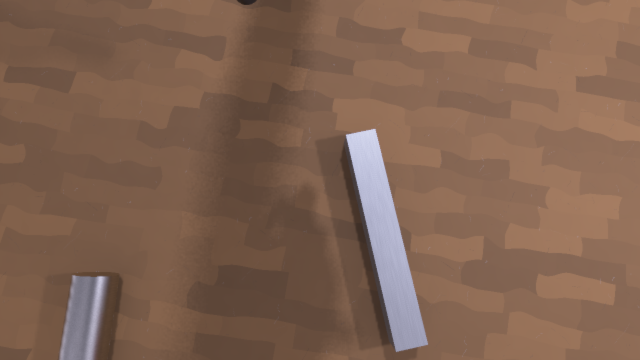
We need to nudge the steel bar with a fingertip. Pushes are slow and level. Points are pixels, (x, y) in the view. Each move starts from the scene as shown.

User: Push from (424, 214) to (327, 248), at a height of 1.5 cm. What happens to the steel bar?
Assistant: It slides, and turns counterclockwise by about 40° (seen from above).

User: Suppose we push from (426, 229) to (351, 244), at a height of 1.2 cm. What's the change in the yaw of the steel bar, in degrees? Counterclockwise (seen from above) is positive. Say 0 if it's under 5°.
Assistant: -25

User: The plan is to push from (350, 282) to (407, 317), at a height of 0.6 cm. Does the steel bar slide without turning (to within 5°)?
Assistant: No

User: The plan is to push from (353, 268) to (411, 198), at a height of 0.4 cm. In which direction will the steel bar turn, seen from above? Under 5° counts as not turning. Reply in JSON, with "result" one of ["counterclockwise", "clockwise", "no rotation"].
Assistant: {"result": "counterclockwise"}

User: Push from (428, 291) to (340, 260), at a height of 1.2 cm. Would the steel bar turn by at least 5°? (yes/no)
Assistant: yes

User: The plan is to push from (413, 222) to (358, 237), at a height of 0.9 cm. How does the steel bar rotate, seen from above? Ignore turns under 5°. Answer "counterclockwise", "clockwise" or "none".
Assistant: counterclockwise

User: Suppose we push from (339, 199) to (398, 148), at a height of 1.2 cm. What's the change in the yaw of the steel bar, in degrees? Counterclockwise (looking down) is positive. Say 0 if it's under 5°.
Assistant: -26

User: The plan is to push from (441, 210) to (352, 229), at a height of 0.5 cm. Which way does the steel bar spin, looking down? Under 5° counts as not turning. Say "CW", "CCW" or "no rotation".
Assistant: CCW

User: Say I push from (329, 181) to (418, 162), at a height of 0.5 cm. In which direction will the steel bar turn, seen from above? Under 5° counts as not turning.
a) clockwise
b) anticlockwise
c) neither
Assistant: a

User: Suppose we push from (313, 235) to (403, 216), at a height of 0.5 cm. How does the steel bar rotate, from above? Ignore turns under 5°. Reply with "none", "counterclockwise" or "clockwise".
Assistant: clockwise

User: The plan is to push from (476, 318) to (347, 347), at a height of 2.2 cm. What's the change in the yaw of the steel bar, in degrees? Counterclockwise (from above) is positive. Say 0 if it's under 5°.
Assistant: -32
